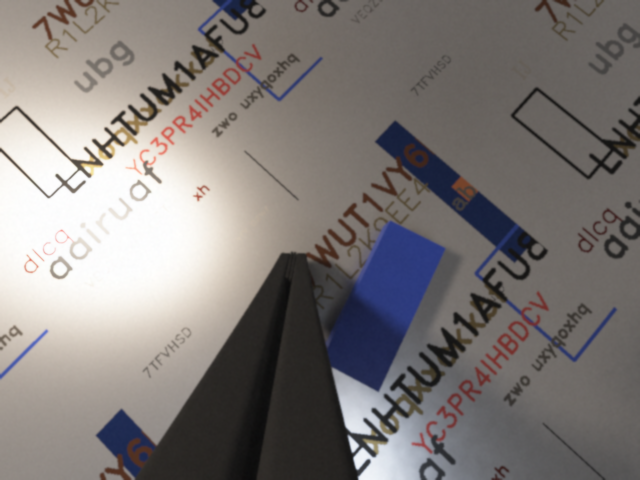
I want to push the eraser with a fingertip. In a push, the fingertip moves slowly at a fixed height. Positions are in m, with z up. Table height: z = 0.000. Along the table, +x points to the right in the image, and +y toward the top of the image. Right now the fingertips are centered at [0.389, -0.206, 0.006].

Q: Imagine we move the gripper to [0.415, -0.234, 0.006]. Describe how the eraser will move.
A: It slides, and turns counterclockwise by about 35° (seen from above).

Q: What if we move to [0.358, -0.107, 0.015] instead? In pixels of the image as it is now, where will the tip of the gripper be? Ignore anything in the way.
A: [216, 19]
